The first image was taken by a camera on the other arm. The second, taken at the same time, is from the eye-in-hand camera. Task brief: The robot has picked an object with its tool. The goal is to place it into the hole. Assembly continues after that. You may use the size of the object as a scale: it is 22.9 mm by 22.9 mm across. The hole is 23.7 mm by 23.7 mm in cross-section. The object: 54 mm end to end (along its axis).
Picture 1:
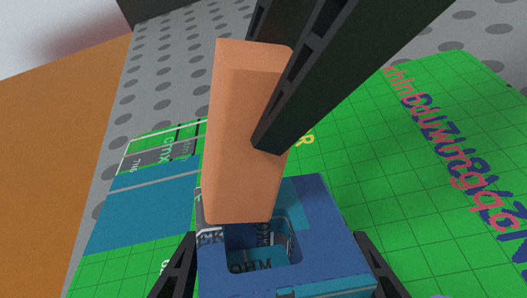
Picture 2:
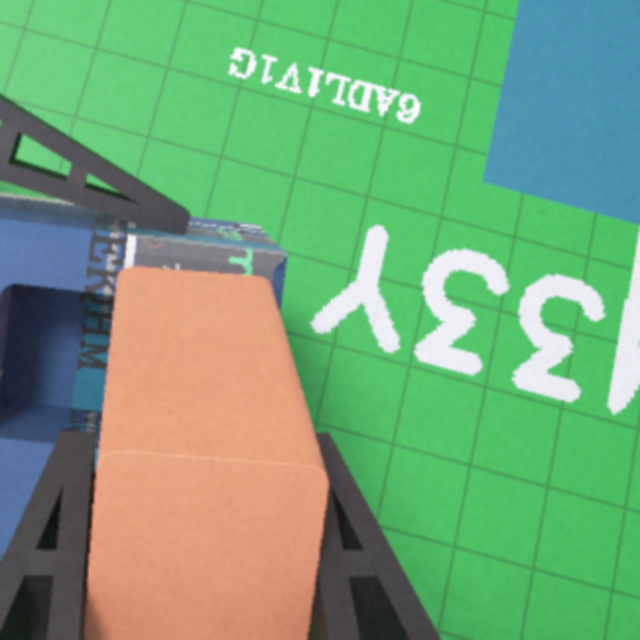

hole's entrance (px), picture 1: [260, 238]
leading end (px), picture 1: [234, 199]
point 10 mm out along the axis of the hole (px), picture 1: [260, 217]
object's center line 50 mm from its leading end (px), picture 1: [258, 70]
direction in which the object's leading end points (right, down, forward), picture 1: [-0.19, 0.82, 0.55]
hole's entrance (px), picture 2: [70, 368]
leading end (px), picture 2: [188, 343]
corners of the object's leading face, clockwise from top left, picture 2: [118, 264], [273, 277], [256, 419], [106, 407]
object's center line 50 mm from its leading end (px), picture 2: [202, 535]
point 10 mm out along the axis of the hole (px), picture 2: [66, 385]
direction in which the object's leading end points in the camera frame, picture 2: [0.00, -0.24, 0.97]
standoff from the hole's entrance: 2.3 mm
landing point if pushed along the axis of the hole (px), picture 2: [187, 340]
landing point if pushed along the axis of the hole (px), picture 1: [234, 204]
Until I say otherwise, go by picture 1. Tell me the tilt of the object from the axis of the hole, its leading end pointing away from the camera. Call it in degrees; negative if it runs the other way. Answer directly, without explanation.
-1
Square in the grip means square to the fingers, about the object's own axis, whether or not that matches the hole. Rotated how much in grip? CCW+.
-5°
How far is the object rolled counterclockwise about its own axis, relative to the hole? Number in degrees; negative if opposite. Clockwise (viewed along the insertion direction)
2
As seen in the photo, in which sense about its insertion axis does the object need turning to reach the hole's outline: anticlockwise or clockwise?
clockwise
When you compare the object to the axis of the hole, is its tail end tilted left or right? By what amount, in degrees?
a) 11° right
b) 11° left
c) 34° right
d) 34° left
a
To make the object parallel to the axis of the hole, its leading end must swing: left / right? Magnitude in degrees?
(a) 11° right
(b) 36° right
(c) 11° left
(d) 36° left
a
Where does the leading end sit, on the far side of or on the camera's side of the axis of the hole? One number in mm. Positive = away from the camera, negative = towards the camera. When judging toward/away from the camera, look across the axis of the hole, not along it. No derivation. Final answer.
16.2
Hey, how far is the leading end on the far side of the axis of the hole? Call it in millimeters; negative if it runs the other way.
16.2
